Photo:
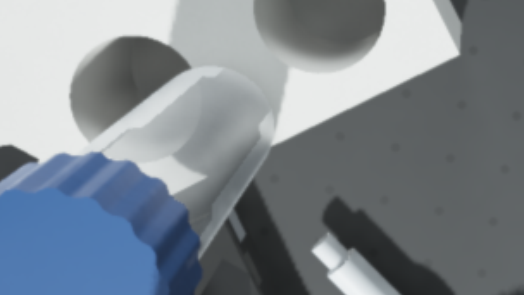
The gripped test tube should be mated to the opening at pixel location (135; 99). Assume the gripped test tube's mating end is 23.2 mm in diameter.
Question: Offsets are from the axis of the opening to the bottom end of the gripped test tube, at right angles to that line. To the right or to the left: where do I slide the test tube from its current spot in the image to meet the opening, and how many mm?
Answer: To the left, 14.8 mm
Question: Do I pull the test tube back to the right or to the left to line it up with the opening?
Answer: left
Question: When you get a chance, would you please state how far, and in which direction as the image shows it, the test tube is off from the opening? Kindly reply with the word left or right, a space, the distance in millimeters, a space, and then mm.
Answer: right 14.8 mm
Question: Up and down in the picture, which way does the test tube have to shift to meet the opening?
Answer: Up
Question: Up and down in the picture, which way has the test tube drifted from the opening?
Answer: Down
